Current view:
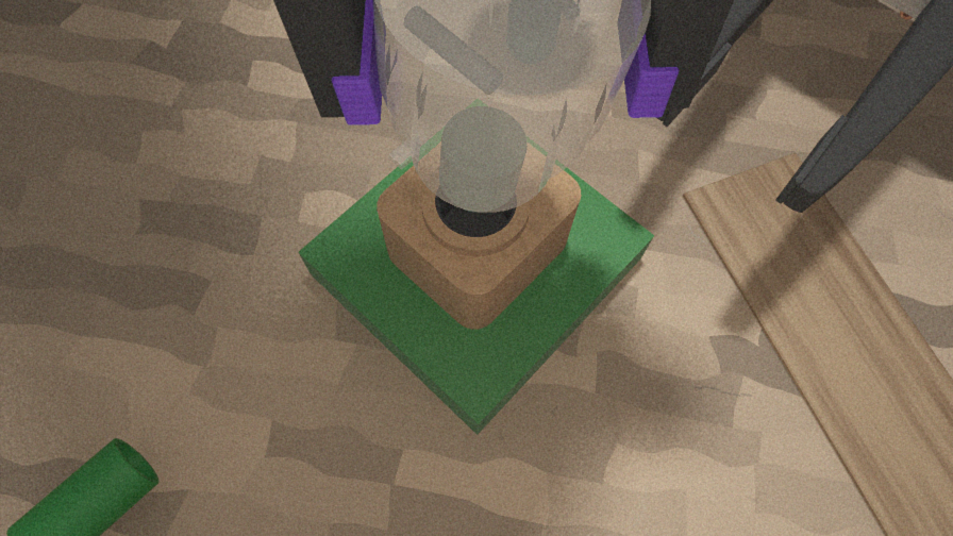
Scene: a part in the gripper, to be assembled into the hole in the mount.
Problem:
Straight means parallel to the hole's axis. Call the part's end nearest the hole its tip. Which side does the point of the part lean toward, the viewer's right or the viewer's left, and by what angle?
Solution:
The viewer's left, 4°

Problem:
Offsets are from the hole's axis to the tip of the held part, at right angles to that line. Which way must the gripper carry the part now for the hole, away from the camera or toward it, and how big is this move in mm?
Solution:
Away from the camera, 2 mm.

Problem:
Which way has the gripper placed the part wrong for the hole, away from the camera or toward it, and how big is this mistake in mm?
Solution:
Toward the camera, 2 mm.

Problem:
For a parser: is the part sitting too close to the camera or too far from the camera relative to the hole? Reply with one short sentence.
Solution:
It is too close to the camera.
